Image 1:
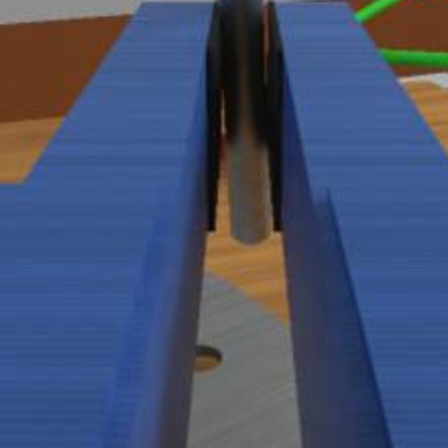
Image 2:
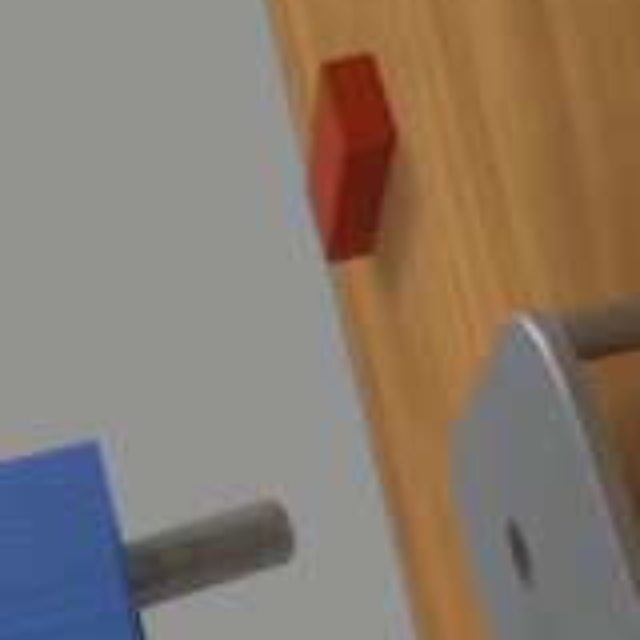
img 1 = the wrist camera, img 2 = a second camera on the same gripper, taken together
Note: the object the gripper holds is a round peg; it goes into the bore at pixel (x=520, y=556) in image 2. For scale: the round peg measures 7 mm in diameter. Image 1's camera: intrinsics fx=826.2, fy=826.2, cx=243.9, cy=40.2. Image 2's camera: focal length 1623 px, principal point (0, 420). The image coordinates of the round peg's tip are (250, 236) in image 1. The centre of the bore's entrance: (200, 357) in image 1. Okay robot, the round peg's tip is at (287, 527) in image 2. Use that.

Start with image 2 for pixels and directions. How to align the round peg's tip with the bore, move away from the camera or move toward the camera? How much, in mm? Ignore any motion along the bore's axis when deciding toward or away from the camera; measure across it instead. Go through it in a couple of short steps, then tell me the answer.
Image 2: leading end at (287, 527), bore at (520, 556)
Image 1: leading end at (250, 236), bore at (200, 357)
Let g be the gap along the axis, d the offset away from image 2's camera, and s the offset downward in image 2
s ≈ -8.2 mm
In image 2 it looks 21.4 mm out along the axis: 0.98 g + 0.2 d = 21.4
In image 1 it looks 8.8 mm across the axis (right is positive): -0.37 d - 0.93 s = 8.8
Solving: g = 22.5 mm, d = -3.2 mm
=> 3.2 mm away
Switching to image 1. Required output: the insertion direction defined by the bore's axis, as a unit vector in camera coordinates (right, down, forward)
[0.00, 0.97, 0.23]
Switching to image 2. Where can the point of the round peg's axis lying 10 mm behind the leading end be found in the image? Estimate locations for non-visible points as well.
(195, 556)
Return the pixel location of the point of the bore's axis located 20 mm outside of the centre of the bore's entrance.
(329, 599)
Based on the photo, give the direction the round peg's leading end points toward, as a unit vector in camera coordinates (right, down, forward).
[0.95, -0.30, 0.02]
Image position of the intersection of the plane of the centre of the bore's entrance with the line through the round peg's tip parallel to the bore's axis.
(506, 477)
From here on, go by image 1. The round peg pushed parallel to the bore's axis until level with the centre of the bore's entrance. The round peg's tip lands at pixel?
(250, 355)
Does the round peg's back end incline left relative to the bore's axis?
Yes
